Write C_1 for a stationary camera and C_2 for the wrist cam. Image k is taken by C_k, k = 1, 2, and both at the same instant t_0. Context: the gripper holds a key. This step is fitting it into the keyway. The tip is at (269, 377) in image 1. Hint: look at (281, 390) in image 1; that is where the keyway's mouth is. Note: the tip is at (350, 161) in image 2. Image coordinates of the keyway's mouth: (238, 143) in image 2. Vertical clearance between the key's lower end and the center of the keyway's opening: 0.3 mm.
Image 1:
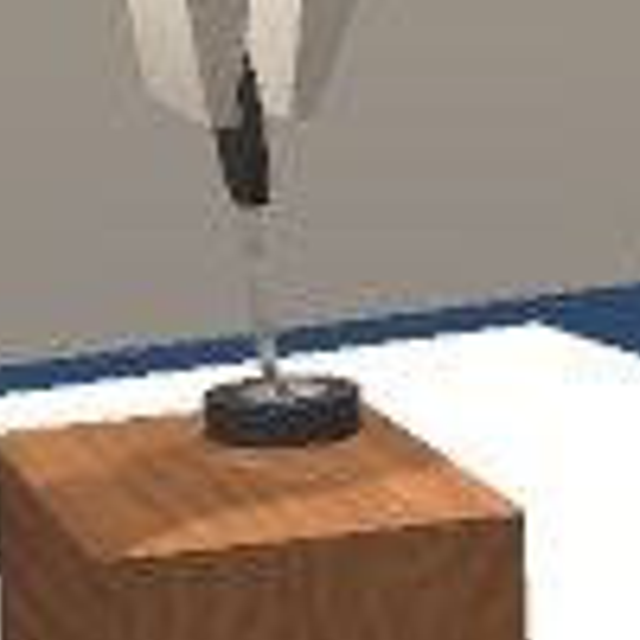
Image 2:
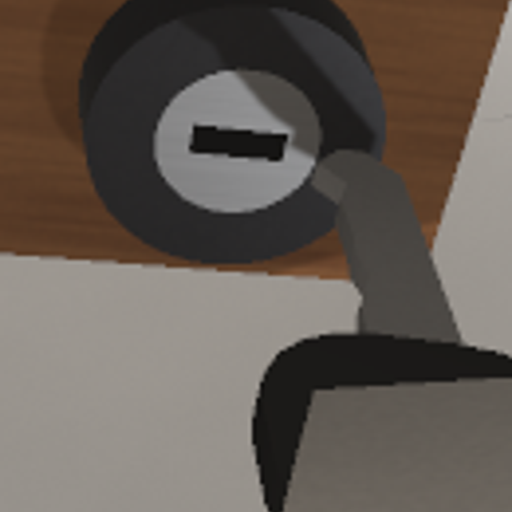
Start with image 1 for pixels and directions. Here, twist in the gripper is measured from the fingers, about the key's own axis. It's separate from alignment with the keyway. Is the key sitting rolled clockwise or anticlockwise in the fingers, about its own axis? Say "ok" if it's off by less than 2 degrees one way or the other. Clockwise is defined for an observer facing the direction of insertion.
Clockwise
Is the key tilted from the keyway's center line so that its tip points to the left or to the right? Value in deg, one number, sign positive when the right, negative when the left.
+3.8
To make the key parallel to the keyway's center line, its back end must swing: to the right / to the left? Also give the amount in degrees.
3.8 degrees right
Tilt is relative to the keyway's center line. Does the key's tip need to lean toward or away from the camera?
It needs to lean toward the camera.
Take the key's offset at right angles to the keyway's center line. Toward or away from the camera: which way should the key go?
Toward the camera
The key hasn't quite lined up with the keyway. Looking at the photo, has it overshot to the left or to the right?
It has overshot to the left.
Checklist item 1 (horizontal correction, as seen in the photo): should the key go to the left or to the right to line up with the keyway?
Right
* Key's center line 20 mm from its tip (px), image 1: (254, 248)
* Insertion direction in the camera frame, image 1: [0.05, 1.00, 0.06]
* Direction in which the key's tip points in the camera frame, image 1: [0.12, 0.99, 0.12]
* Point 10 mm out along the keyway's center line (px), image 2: (257, 218)
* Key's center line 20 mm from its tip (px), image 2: (395, 300)
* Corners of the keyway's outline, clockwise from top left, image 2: (193, 124), (288, 134), (282, 161), (188, 152)
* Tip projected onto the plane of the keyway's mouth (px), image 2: (349, 159)
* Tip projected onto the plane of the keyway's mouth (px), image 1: (269, 379)
